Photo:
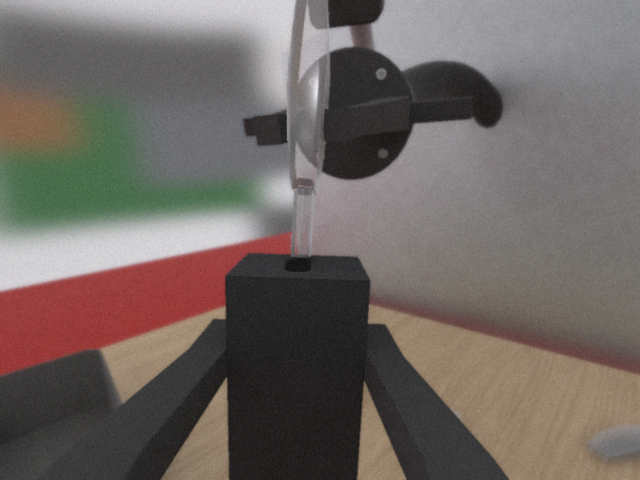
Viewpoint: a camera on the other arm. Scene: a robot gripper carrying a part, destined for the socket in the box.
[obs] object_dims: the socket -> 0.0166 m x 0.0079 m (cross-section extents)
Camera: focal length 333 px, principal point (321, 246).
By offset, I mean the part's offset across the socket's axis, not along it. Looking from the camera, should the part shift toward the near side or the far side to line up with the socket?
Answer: Near side

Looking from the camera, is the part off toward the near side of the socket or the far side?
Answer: Far side

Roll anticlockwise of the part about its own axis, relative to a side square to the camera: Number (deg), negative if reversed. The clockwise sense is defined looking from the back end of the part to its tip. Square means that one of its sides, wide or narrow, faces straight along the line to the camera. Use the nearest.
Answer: -6

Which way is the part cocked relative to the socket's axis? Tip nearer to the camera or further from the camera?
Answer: nearer

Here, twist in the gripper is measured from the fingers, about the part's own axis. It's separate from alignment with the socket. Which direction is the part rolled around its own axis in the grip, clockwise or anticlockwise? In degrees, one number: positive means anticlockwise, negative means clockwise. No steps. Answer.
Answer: 14

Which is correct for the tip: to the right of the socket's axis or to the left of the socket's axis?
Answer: right

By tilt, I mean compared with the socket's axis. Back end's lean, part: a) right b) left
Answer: a

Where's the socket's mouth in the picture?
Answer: (298, 264)

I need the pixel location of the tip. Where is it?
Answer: (301, 256)

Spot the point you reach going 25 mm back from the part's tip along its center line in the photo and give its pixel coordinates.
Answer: (305, 181)

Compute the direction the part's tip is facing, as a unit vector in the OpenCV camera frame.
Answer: [-0.05, 1.00, 0.01]

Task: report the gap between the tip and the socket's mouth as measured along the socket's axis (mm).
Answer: 1.4 mm

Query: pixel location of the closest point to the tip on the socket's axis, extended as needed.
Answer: (298, 260)

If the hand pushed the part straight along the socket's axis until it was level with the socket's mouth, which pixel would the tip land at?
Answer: (301, 260)
